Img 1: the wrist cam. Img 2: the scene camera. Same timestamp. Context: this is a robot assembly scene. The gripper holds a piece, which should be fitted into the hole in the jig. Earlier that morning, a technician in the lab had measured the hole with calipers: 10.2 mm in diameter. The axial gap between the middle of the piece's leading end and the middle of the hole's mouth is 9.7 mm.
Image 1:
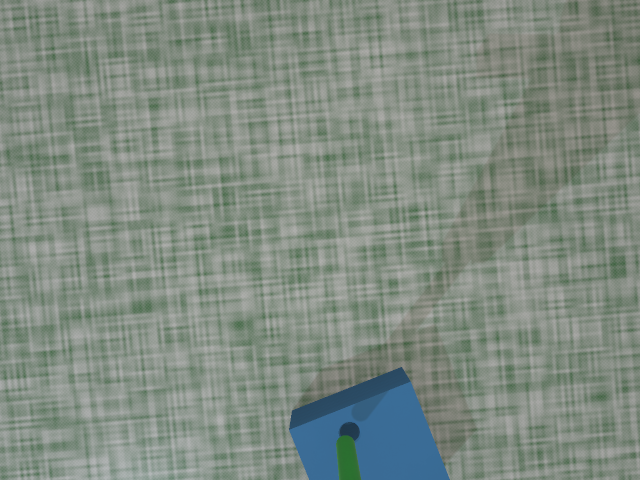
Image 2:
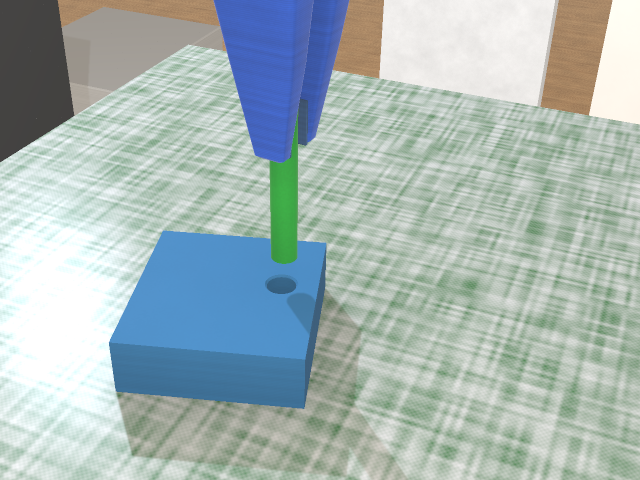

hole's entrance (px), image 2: (281, 284)
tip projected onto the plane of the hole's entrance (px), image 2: (284, 279)

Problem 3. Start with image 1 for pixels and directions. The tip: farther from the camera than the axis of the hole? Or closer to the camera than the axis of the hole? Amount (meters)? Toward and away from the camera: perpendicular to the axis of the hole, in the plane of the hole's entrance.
farther, 0.0002 m

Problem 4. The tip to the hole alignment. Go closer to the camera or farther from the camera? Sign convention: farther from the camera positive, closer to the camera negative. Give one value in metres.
-0.0002
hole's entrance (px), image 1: (350, 432)
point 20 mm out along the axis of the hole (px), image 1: (353, 456)
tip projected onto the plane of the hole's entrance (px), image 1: (344, 433)

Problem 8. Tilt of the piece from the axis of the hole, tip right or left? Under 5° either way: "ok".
ok
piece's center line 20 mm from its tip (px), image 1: (349, 471)
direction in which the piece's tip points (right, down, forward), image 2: [-0.01, 0.84, 0.55]
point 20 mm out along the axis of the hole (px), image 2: (281, 235)
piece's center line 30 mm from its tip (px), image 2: (283, 179)
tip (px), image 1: (345, 444)
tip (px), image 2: (284, 256)

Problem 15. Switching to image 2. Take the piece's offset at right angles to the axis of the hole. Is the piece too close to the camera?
No.

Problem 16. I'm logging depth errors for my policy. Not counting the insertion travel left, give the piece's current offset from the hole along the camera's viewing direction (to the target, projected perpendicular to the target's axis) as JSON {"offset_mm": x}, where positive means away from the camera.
{"offset_mm": 2.9}
